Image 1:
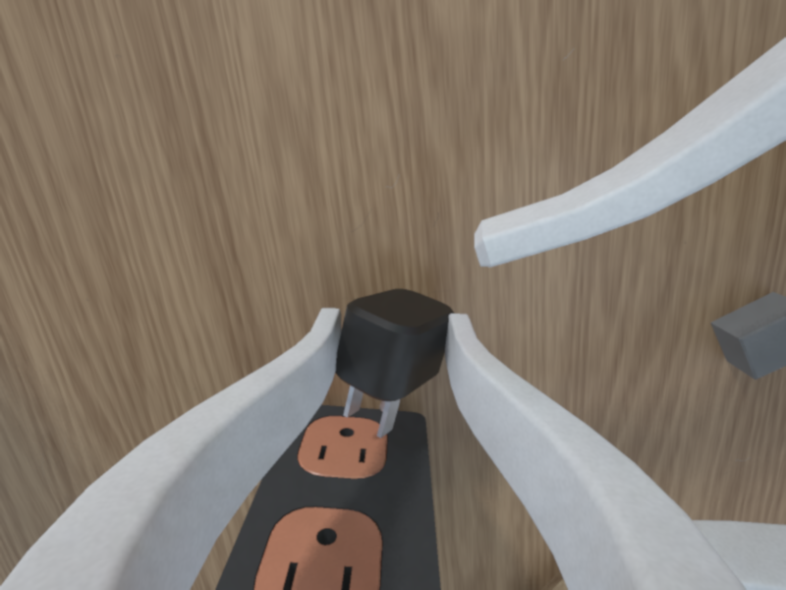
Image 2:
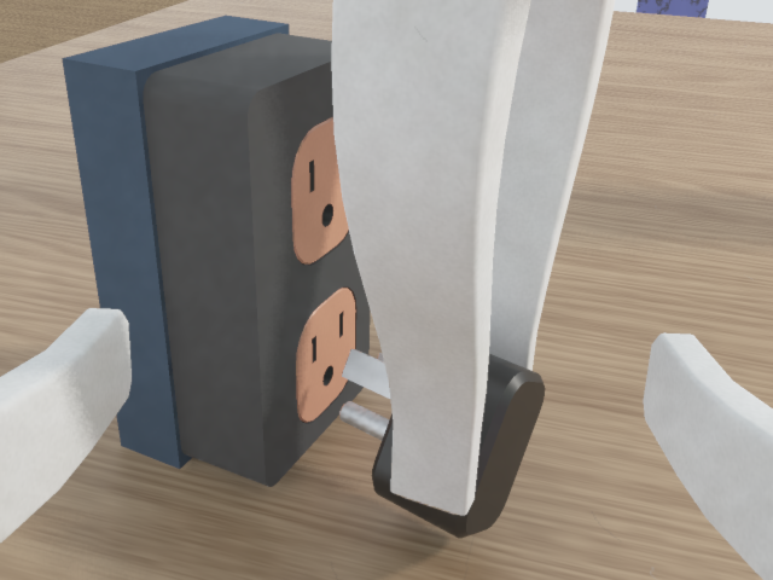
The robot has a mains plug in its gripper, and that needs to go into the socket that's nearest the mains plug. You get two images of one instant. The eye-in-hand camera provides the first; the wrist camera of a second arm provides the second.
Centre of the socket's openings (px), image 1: [344, 443]
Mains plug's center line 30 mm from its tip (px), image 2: [470, 440]
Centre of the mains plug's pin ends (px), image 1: [376, 416]

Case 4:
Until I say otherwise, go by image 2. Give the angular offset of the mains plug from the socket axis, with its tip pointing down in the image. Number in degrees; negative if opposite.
-6

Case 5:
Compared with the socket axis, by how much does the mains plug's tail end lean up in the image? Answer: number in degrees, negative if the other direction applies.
-6
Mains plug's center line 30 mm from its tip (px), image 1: [398, 331]

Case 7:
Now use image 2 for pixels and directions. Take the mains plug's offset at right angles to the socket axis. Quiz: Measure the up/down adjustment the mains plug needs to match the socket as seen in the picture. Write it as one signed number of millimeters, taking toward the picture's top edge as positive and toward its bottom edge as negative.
+5 mm

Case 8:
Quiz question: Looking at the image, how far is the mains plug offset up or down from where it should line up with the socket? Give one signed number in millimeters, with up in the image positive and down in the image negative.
-5 mm
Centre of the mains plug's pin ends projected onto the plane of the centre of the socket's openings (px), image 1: [374, 448]
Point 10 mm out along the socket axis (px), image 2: [365, 366]
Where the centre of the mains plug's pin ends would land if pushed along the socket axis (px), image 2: [306, 370]
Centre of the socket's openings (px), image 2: [328, 355]
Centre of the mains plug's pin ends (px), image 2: [353, 385]

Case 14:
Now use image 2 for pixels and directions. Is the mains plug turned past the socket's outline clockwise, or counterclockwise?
clockwise

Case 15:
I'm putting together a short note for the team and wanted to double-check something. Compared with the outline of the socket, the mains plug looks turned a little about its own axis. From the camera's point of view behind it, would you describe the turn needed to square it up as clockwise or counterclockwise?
Counterclockwise

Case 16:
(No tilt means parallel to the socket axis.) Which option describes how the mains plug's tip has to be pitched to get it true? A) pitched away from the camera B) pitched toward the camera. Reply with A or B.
B

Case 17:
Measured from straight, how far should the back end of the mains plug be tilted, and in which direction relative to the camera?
6°, away from the camera
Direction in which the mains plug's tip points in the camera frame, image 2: [-0.81, -0.32, 0.49]
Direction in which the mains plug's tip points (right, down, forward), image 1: [-0.23, 0.93, 0.30]

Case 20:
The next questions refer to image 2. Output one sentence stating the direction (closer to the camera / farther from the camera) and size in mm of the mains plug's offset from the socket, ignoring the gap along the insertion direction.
The mains plug is 9 mm closer to the camera.
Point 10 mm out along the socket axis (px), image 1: [345, 417]
